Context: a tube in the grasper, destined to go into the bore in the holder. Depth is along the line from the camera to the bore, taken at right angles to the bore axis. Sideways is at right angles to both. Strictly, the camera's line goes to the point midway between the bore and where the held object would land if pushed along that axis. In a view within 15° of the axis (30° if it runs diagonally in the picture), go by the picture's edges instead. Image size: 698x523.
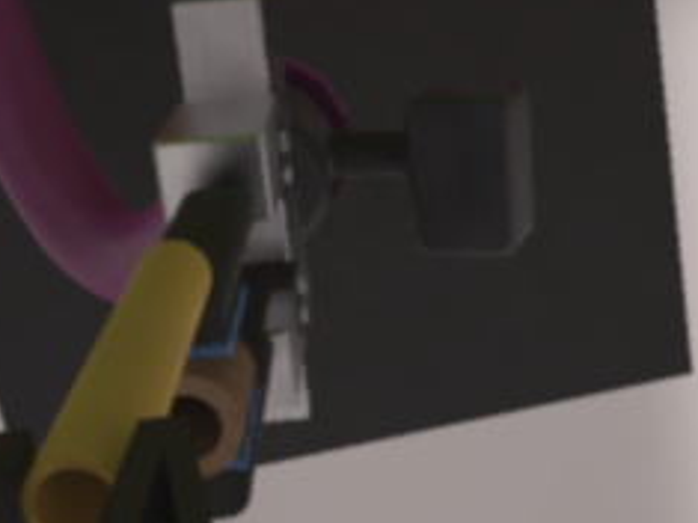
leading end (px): (174, 275)
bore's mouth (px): (186, 428)
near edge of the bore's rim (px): (197, 396)
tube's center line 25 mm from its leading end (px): (151, 330)
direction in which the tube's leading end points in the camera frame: [-0.01, -0.41, 0.91]
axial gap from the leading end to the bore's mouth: 2.7 mm
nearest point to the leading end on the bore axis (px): (184, 435)
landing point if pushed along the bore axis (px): (176, 270)
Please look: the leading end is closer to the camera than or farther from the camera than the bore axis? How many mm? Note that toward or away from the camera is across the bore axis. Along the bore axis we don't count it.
26.5 mm closer
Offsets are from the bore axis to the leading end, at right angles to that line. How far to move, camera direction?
26.5 mm away from the camera.
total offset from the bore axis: 28.4 mm
